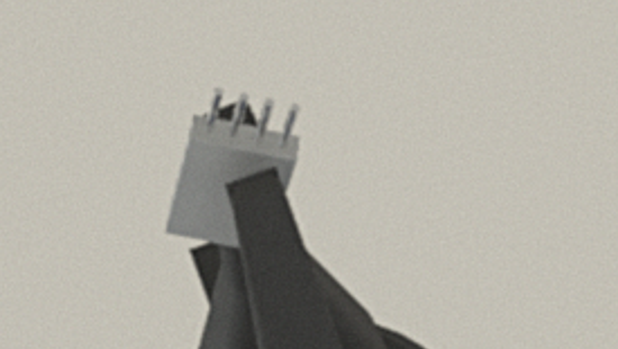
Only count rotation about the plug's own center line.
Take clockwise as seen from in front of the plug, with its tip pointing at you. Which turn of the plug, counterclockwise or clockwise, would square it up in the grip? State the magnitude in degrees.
counterclockwise, 24.8°
